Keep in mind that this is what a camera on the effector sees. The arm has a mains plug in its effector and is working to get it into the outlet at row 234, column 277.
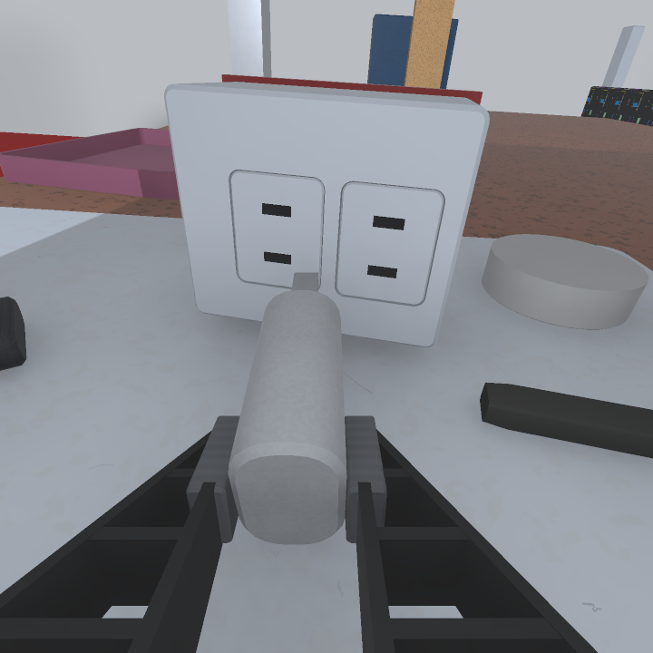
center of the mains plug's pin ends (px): (307, 295)
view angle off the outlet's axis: 26 degrees
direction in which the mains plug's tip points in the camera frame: [0.00, -0.60, 0.80]
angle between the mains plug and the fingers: 13 degrees
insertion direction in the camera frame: [0.20, -0.54, 0.82]
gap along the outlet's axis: 2 mm
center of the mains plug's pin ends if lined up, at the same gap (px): (274, 237)
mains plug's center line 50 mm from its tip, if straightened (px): (235, 426)
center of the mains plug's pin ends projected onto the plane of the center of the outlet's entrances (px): (309, 291)
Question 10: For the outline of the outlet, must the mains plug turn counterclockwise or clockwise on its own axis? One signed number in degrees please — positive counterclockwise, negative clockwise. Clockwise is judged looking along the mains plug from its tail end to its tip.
-3
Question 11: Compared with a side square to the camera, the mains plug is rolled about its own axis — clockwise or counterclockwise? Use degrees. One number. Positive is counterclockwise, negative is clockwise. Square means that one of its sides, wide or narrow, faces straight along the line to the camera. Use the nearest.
6
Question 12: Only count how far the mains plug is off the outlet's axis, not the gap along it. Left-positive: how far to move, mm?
8 mm
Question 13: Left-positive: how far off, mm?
-8 mm
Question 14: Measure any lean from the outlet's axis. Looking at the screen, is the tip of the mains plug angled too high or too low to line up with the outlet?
Too high
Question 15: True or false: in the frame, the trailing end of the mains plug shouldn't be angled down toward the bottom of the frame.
True
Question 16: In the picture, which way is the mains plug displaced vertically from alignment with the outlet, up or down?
Down
